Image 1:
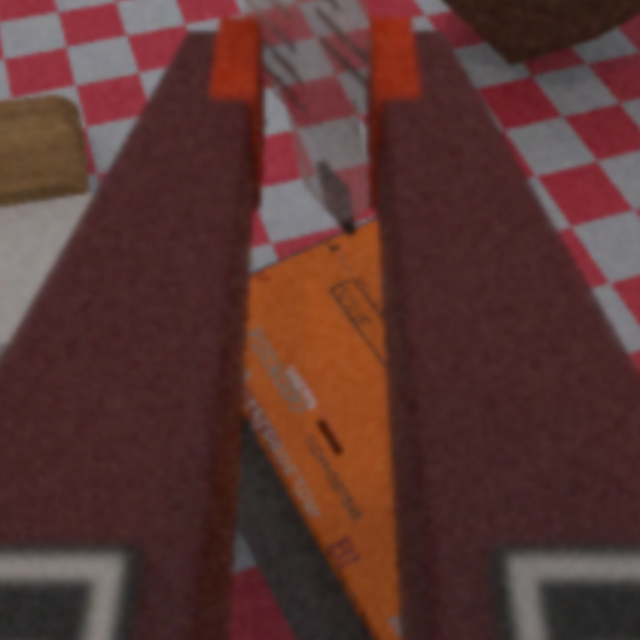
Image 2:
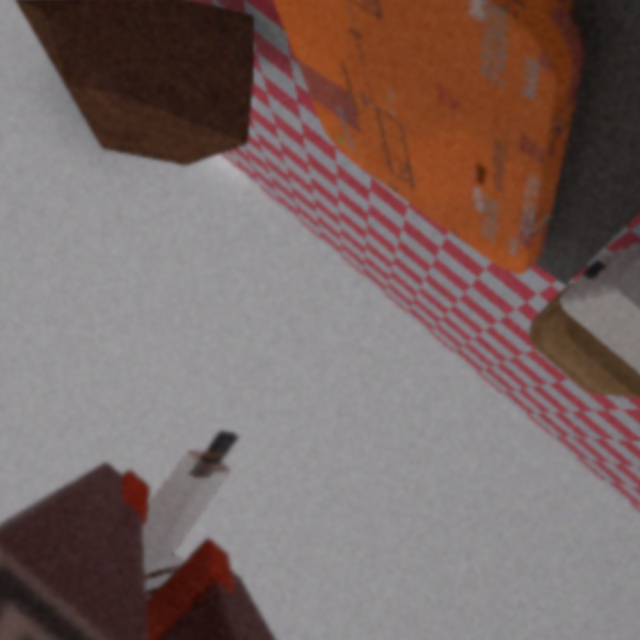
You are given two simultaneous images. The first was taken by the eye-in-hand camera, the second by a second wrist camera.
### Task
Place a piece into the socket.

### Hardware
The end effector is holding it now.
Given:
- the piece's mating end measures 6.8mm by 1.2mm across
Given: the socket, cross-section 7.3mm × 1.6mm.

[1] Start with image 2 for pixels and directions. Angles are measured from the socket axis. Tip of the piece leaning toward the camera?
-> Yes
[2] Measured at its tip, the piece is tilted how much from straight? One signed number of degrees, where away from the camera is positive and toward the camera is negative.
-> -4°
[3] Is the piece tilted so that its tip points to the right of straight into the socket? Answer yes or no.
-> no
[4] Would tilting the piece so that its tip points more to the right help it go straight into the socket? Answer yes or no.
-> yes
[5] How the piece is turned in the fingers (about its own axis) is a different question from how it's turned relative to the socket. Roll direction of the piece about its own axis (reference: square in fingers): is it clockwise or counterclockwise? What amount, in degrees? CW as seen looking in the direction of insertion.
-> 29° counterclockwise
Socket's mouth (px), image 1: [329, 436]
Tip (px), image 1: [340, 221]
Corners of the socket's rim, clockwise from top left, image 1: [315, 422], [323, 417], [344, 451], [336, 456]
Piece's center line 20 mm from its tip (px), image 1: [321, 113]
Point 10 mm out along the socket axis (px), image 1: [331, 404]
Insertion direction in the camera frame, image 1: [-0.02, 0.77, 0.63]
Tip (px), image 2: [229, 433]
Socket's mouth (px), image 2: [480, 174]
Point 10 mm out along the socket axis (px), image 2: [433, 223]
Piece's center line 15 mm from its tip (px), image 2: [178, 505]
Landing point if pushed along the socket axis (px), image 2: [480, 174]
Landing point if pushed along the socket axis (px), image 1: [329, 436]
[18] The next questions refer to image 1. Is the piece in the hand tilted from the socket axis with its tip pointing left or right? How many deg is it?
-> 9° right
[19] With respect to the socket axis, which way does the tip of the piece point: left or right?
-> Right
